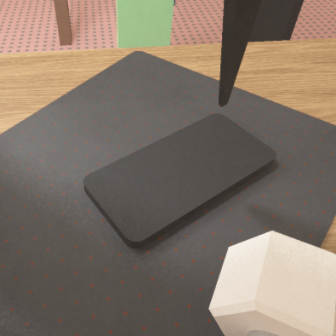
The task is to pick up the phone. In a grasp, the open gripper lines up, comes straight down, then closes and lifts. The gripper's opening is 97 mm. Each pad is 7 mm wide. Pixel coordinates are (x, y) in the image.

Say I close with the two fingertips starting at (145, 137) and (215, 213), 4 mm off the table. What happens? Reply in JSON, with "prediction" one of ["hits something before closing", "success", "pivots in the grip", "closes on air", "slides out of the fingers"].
{"prediction": "success"}
